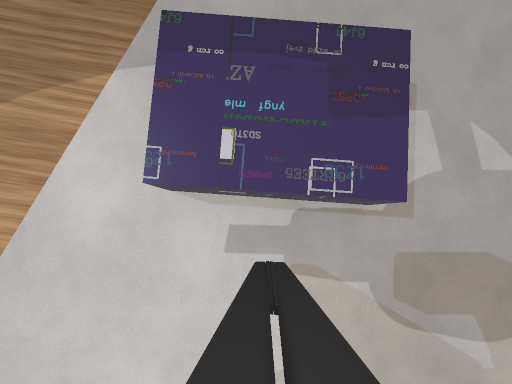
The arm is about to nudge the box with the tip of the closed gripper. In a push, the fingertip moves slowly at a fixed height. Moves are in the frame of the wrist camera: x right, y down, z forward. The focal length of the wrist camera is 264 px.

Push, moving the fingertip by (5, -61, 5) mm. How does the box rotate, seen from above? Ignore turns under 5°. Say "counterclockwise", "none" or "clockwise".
none

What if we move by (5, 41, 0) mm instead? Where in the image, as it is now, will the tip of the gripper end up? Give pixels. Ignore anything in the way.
(280, 363)
